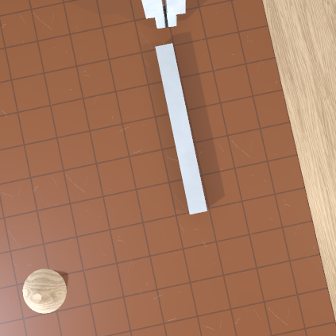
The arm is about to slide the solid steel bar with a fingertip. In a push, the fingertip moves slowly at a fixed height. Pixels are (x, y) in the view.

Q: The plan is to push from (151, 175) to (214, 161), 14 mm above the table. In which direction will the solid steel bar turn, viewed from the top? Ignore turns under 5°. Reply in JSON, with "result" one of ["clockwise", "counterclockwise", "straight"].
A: {"result": "counterclockwise"}
